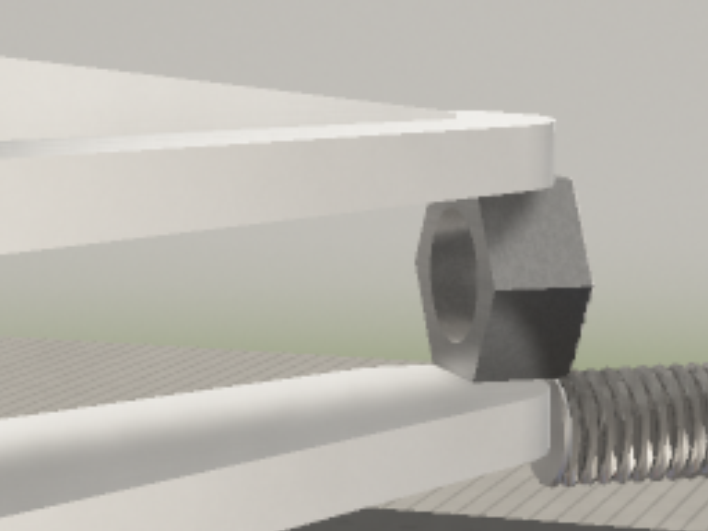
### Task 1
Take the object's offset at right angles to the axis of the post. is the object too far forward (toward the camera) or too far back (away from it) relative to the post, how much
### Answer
too far forward, 3.7 mm
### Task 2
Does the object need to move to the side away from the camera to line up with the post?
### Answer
Yes
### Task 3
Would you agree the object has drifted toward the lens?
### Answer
Yes
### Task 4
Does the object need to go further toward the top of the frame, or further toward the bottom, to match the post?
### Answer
Further toward the bottom
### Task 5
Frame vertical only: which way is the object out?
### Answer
Toward the top
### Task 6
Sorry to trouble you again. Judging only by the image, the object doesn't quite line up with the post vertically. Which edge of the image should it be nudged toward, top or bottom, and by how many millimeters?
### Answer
Bottom, 13.0 mm
